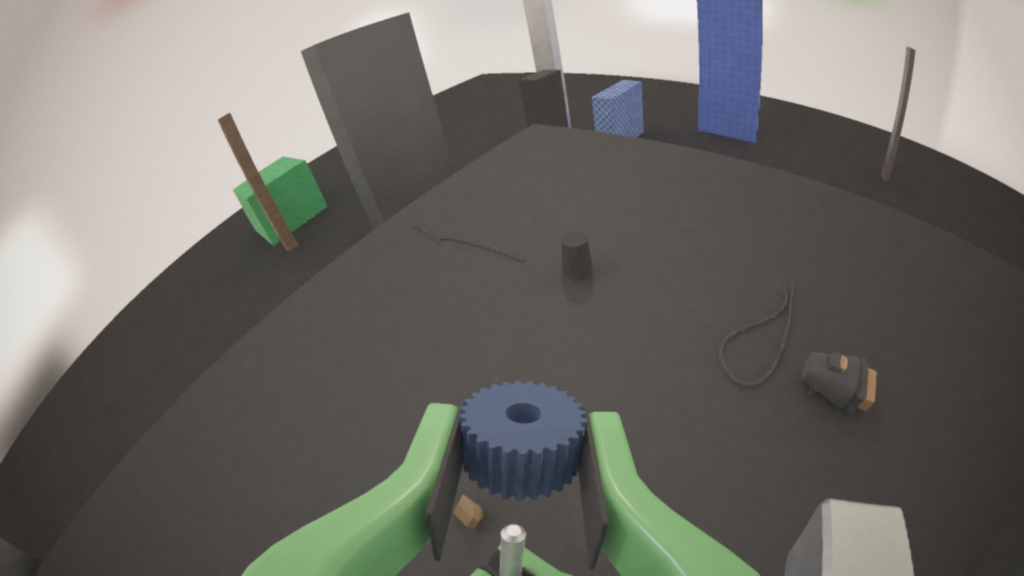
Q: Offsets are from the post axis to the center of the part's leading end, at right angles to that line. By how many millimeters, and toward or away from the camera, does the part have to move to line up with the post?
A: 2 mm away from the camera.
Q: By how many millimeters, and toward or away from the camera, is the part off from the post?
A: 2 mm toward the camera.
